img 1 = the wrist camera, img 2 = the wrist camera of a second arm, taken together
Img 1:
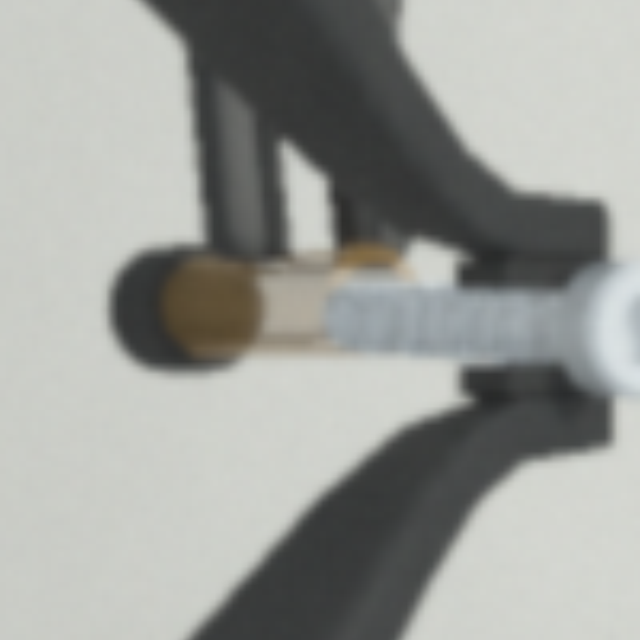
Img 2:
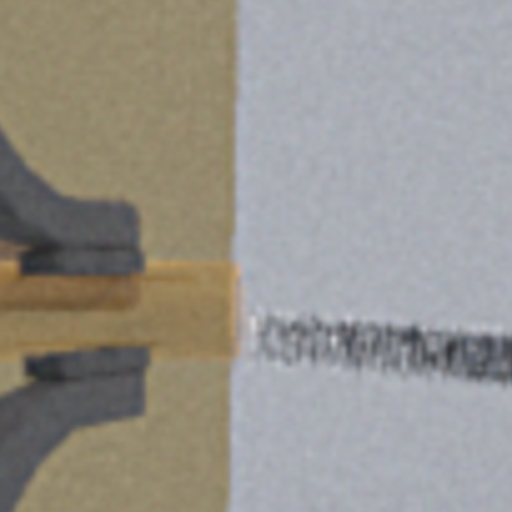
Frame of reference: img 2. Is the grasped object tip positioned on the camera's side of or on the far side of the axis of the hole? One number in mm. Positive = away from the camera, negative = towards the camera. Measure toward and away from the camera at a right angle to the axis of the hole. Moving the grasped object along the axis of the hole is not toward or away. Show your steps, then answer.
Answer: Img 2: leading end at x=249, y=336, hole at x=238, y=309
Img 1: leading end at x=353, y=316, hole at x=375, y=300
Let g be the gap along the axis, d the offset away from img 2's camera, and s the offset downward in img 2
s ≈ 2.6 mm
In img 2 it looks 1.0 mm out along the axis: 0.99 g + 0.1 d = 1.0
In img 1 it looks 1.2 mm across the axis (down is positive): 1.0 d - 0.07 s = 1.2
Solving: g = 0.9 mm, d = 1.4 mm
Answer: 1.4
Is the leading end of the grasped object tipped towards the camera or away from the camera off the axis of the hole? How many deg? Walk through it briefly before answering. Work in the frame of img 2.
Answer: If it were straight, the grasped object would be seen about 84° from end-on
It's seen about 87° from end-on
Its back end leans 87 - 84 = 3° away from the camera, so its leading end points towards the camera
Answer: towards, 3°
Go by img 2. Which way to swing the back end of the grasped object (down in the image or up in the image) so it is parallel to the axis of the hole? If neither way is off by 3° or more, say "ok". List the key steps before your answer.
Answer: Leading end at x=249, y=336
20 mm back along its center line: x=464, y=354
If it were straight, that would be at x=465, y=334
The difference has a component of 20.4 px down in the image
At about 10.81 px/mm, that's 20.4 / 10.81 = 1.9 mm
Its back end leans asin(1.9 / 20) = 5° that way, so its leading end points up in the image
Answer: up
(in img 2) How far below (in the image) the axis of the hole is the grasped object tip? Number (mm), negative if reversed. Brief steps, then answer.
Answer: Leading end at x=249, y=336, hole at x=238, y=309
Gap along the axis ≈ 0.9 mm
Pushed straight in, it lands at x=240, y=337
Its miss has a component of 27.6 px down in the image
Scale that way ≈ 10.72 px/mm
Offset = 27.6 / 10.72 = 2.6 mm
Answer: 2.6
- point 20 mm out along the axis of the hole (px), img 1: x=516, y=294
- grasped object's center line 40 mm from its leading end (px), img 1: x=617, y=329
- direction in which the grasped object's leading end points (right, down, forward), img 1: [-0.57, -0.04, 0.82]
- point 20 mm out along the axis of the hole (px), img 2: x=455, y=306
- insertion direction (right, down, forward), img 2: [-0.99, 0.01, 0.13]
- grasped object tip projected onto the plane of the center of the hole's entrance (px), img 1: x=348, y=316
